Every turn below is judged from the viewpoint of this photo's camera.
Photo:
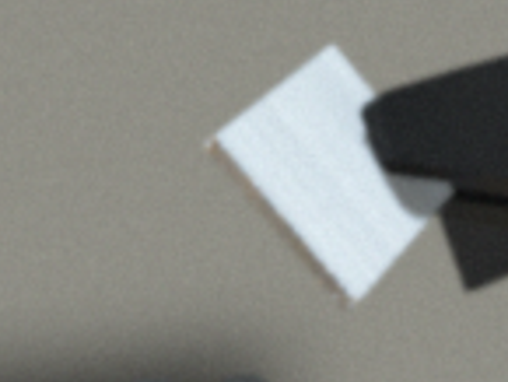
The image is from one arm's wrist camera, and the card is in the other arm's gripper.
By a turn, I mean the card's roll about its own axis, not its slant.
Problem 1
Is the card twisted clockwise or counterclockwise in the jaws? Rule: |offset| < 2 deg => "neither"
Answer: counterclockwise
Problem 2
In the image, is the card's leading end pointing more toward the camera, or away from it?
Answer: toward
